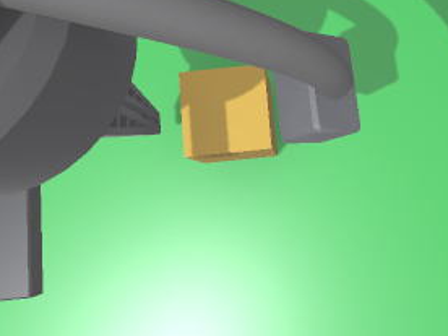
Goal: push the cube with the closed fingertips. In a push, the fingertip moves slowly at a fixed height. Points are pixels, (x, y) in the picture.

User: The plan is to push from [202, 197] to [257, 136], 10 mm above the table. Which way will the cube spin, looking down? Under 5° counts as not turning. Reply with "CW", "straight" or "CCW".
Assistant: CCW
